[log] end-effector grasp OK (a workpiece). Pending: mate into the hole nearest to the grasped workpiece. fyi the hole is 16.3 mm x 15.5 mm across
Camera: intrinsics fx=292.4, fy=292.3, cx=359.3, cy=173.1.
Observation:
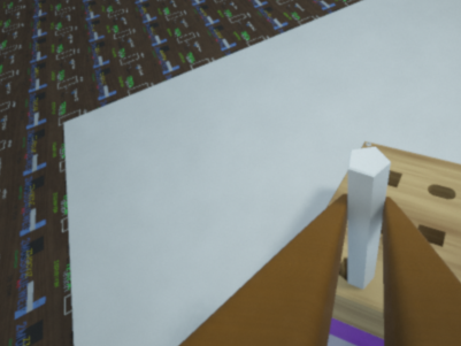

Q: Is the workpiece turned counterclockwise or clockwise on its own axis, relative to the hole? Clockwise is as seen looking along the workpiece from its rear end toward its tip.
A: counterclockwise
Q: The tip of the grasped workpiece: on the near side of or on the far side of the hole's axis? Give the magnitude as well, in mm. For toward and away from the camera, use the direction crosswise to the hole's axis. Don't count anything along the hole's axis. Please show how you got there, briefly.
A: Tip at (359,276), hole at (350,268)
Gap along the axis ≈ 0.5 mm
Pushed straight in, it lands at (359,276)
Its miss has a component of 8.6 px to the near side
Scale that way ≈ 1.59 px/mm
Offset = 8.6 / 1.59 = 5.4 mm
=> near side, 5.4 mm
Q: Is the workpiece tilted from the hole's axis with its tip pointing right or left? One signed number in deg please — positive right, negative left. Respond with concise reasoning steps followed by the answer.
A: Tip at (359,276)
50 mm back along its center line: (363,228)
If it were straight, that would be at (358,228)
The difference has a component of 4.5 px right
At about 2.13 px/mm, that's 4.5 / 2.13 = 2.1 mm
Its rear end leans asin(2.1 / 50) = 2° that way, so its tip points left
=> -2
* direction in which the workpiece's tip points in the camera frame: [-0.03, 0.70, 0.71]
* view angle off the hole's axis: 26°
